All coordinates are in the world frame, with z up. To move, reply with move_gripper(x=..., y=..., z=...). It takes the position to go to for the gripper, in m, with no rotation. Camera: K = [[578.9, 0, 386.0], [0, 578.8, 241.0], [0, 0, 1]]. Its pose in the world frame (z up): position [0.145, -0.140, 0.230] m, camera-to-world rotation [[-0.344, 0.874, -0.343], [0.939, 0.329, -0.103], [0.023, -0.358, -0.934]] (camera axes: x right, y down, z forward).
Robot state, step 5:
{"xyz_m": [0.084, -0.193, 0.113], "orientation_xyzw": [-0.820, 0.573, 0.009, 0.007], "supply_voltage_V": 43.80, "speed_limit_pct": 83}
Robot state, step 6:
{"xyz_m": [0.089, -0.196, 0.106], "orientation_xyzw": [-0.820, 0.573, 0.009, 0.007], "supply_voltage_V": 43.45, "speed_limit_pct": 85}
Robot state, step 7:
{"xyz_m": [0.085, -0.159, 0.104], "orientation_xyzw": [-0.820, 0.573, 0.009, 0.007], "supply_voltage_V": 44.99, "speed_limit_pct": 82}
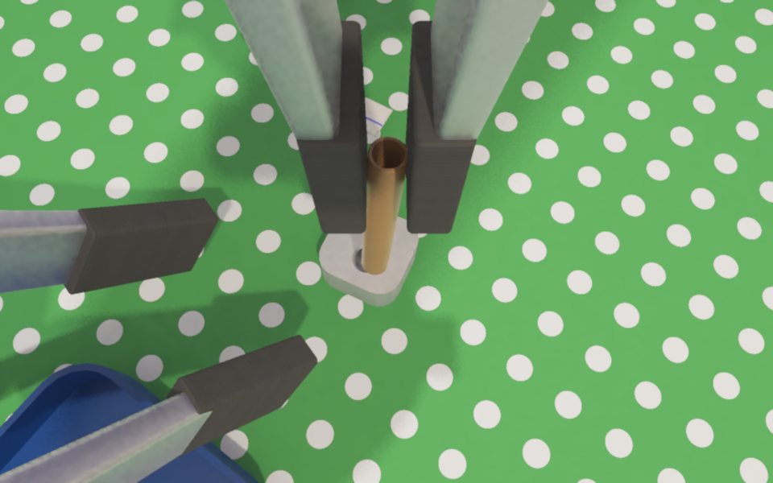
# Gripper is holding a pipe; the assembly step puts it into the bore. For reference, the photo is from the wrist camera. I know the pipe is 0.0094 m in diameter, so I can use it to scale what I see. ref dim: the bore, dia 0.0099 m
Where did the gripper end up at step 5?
[0.084, -0.193, 0.113]
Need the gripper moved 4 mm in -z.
move_gripper(x=0.085, y=-0.159, z=0.100)
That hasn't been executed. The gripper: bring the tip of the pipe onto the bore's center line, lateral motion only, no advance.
move_gripper(x=0.078, y=-0.165, z=0.104)
